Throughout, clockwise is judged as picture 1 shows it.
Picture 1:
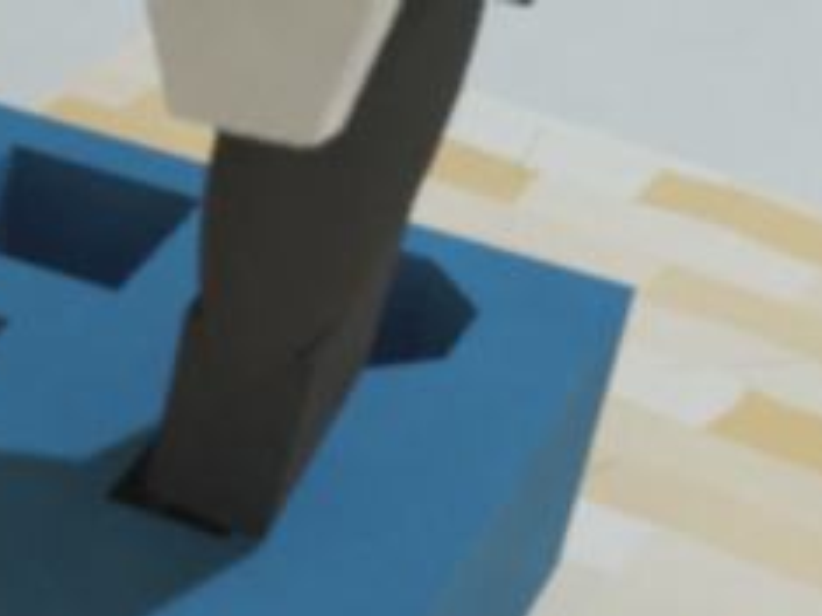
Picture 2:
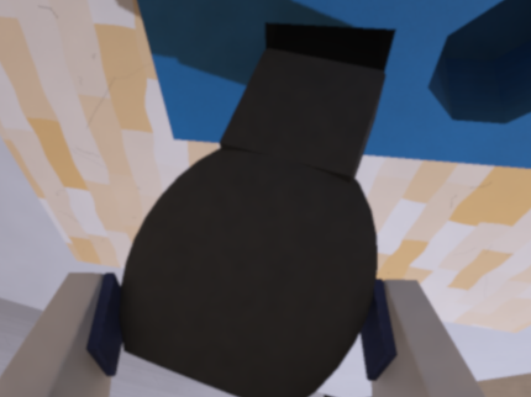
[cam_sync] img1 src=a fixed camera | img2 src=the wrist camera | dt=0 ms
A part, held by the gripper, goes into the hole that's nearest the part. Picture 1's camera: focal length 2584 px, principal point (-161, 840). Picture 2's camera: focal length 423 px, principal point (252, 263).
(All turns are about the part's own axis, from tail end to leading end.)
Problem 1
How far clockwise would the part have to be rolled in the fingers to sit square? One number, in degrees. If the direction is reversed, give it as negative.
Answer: 7
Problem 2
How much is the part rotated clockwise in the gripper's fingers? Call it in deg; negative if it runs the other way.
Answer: -7
